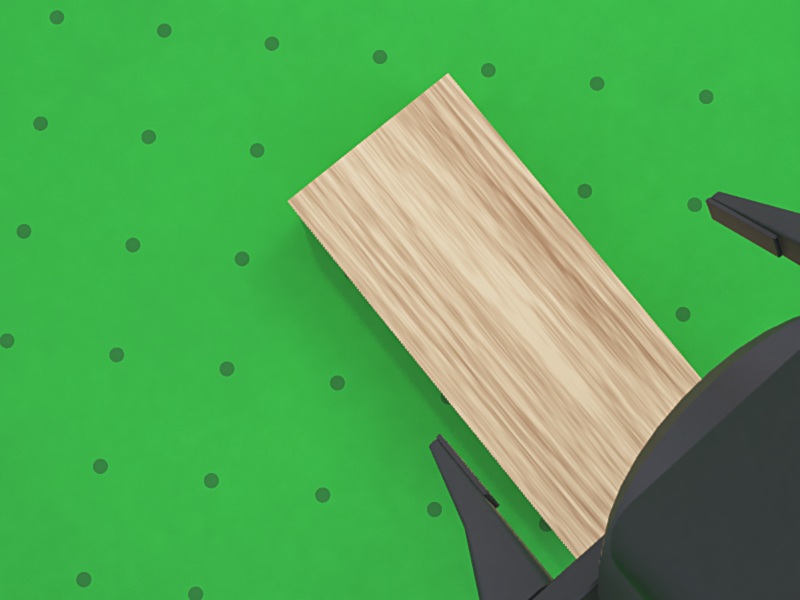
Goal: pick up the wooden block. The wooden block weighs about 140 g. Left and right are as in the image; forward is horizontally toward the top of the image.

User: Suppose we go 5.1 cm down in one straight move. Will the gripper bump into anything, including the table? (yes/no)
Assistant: no
